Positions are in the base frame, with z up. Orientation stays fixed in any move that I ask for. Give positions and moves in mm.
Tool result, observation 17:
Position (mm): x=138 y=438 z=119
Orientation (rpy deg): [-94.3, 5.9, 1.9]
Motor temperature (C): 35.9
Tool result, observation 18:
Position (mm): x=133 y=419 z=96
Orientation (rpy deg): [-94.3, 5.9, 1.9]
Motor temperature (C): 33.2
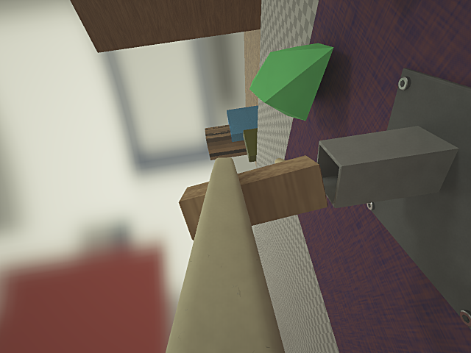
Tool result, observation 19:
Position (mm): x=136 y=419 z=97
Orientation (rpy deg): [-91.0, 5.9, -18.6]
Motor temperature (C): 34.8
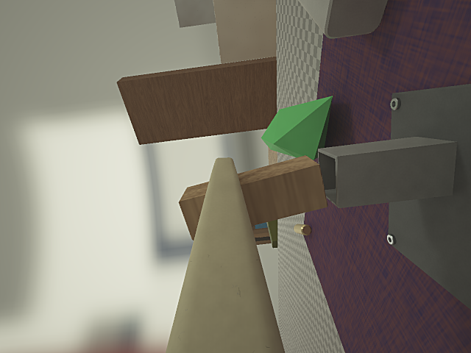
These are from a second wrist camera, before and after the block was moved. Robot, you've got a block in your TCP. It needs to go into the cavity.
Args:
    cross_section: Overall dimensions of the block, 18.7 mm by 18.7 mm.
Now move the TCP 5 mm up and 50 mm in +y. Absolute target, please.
x=136 y=469 z=102
